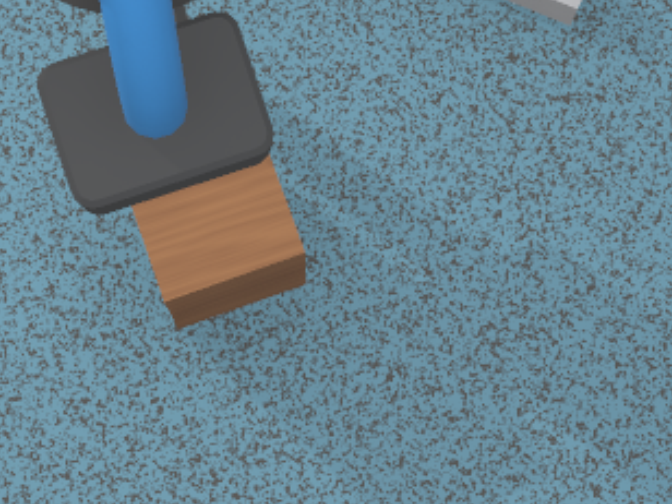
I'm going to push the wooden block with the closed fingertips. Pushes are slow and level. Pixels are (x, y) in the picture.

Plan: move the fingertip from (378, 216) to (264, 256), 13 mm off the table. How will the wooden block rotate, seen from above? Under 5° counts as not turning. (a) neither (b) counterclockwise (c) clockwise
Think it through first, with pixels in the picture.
In the picture, it goes mostly left.
The center of mass is at (217, 231). Projected to the push's height, it's at (219, 239).
The push's line passes below the center of mass.
Pushing left, below the center of mass, turns it clockwise.
Answer: c
